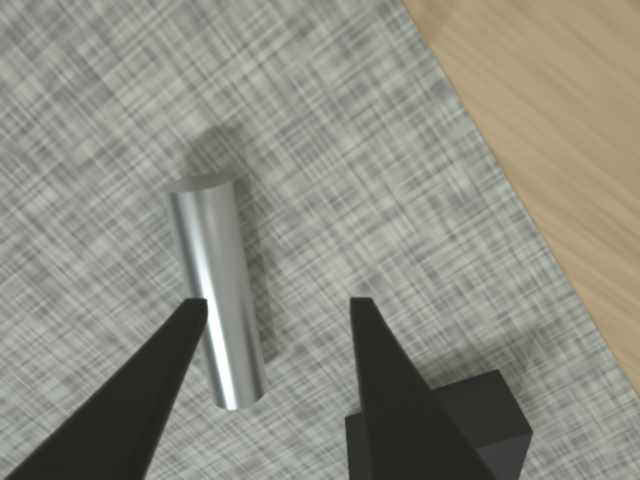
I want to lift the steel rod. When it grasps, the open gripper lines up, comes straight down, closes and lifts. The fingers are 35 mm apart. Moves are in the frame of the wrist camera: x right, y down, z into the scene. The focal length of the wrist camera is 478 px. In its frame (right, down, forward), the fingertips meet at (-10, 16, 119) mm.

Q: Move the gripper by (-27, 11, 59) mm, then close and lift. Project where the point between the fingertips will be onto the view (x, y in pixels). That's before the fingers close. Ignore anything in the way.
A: (219, 314)

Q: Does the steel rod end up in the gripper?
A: No

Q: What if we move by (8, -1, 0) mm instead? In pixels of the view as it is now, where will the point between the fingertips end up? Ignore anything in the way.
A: (311, 303)

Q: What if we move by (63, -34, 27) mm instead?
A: (494, 182)

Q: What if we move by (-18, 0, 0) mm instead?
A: (207, 305)
